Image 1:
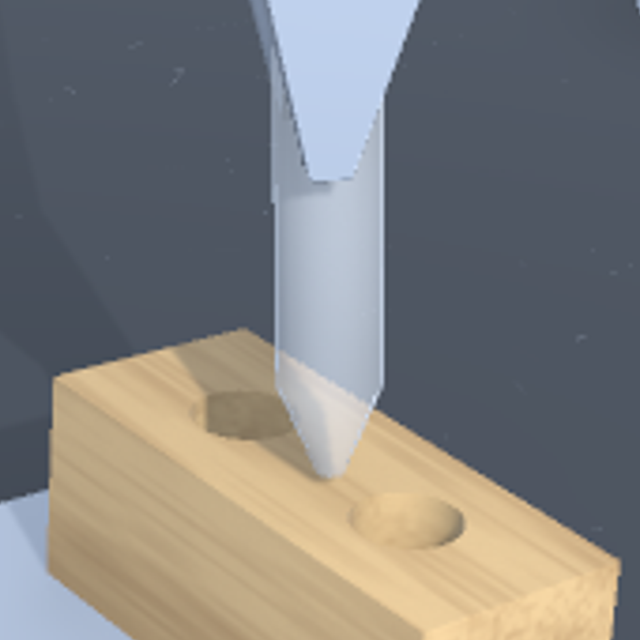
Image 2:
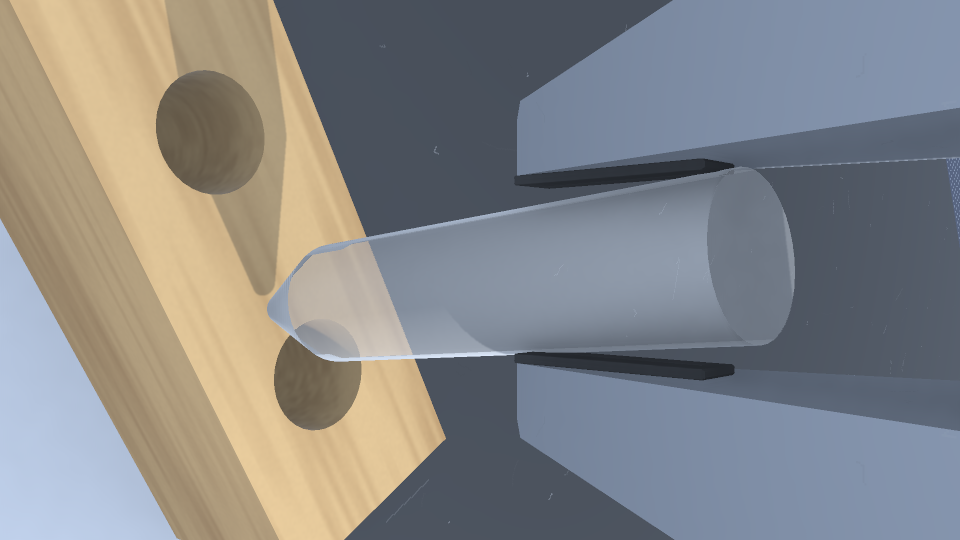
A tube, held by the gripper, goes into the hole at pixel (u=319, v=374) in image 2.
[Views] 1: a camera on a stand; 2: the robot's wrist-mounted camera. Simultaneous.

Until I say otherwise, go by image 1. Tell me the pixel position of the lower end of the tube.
(330, 472)
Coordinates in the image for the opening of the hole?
(406, 520)
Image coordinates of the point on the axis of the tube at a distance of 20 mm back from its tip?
(329, 329)
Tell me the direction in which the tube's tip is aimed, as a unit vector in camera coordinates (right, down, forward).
[-0.03, 0.96, 0.28]
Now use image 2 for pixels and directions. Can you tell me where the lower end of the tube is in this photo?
(278, 309)
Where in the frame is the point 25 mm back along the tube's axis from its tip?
(405, 294)
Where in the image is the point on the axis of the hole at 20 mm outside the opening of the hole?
(423, 386)
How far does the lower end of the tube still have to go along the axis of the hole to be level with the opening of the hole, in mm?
2.4 mm
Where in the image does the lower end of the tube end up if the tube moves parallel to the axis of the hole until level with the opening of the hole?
(267, 308)
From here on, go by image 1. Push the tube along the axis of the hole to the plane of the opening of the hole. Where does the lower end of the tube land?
(329, 488)
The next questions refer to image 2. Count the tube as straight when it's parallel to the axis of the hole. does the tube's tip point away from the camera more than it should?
yes
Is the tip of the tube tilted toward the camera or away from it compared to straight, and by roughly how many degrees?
Away from the camera, 4°
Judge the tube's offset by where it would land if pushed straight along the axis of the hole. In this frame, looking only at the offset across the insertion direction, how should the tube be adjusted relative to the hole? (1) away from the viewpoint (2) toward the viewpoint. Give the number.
1
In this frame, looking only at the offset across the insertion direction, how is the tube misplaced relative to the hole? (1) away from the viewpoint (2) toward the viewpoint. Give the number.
2
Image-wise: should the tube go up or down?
Down
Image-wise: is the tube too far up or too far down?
Too far up
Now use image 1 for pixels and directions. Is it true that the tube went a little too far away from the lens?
Yes
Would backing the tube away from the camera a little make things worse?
Yes
